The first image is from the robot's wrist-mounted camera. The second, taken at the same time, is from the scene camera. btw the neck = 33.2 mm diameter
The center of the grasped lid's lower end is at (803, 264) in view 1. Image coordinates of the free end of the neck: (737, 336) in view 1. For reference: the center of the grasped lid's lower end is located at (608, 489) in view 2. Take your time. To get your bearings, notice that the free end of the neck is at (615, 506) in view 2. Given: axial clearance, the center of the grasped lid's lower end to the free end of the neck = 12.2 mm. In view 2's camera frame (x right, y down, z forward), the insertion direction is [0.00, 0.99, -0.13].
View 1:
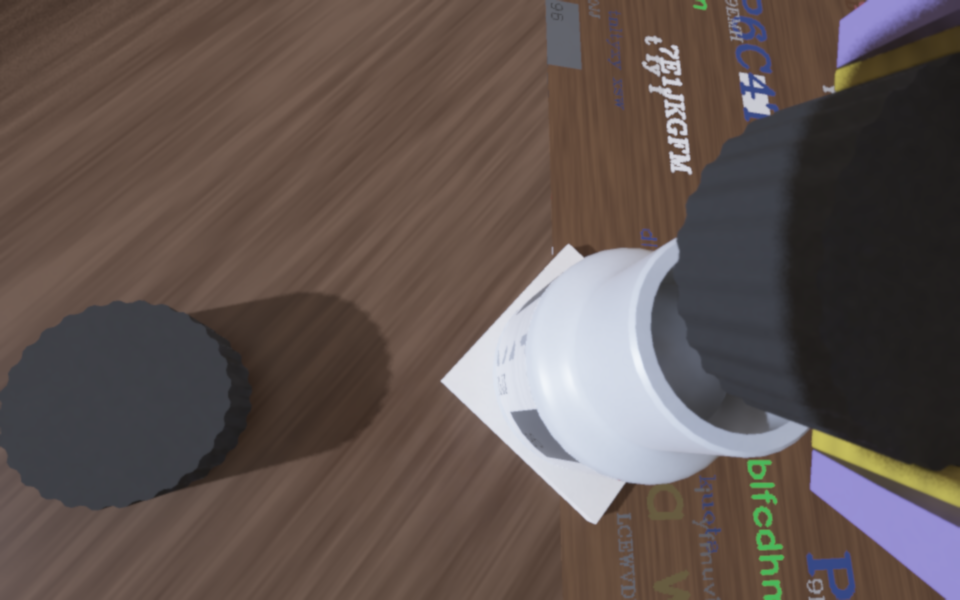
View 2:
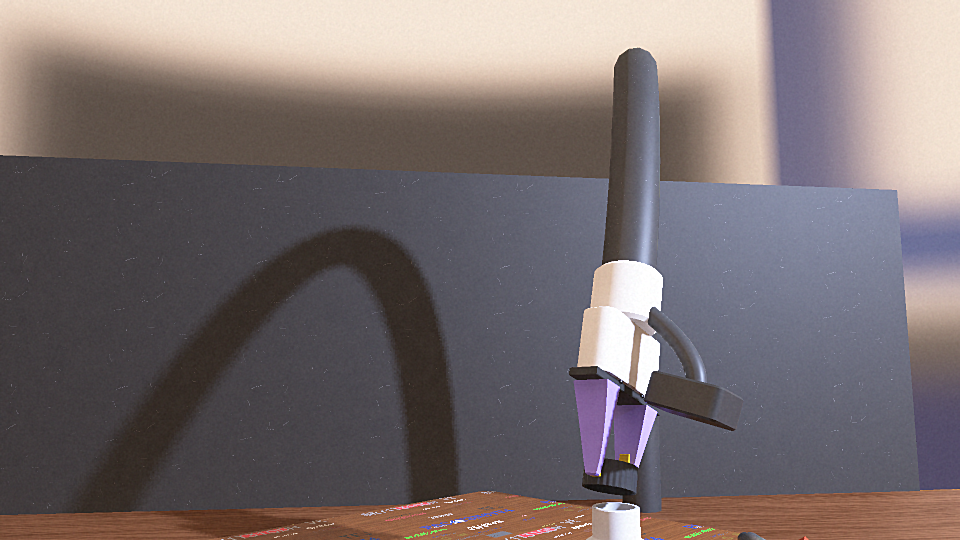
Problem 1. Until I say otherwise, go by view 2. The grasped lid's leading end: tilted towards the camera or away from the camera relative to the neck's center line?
Towards
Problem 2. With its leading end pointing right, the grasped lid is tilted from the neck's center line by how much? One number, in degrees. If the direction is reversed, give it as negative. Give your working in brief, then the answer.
Leading end at (608, 489)
10 mm back along its center line: (610, 475)
If it were straight, that would be at (608, 475)
The difference has a component of 1.7 px right
At about 1.45 px/mm, that's 1.7 / 1.45 = 1.2 mm
Its rear end leans asin(1.2 / 10) = 7° that way, so its leading end points left
Final answer: -7
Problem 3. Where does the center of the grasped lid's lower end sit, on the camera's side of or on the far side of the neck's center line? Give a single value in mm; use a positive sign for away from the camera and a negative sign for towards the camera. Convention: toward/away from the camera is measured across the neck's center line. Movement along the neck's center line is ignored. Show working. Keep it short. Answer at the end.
View 2: leading end at (608, 489), neck at (615, 506)
View 1: leading end at (803, 264), neck at (737, 336)
Let g be the gap along the axis, d the offset away from view 2's camera, and s the offset to the right in view 2
s ≈ -4.4 mm
In view 2 it looks 11.0 mm out along the axis: 0.98 g + 0.18 d = 11.0
In view 1 it looks -6.6 mm across the axis (down is positive): 0.94 d + 0.34 s = -6.6
Solving: g = 12.2 mm, d = -5.4 mm
Final answer: -5.4
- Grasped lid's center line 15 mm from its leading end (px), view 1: (945, 267)
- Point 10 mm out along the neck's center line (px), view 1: (793, 322)
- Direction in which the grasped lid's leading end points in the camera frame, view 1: [-0.27, -0.09, 0.96]
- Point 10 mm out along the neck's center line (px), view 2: (615, 491)
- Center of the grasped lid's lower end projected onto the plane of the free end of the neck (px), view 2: (609, 507)
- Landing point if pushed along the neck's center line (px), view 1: (734, 289)
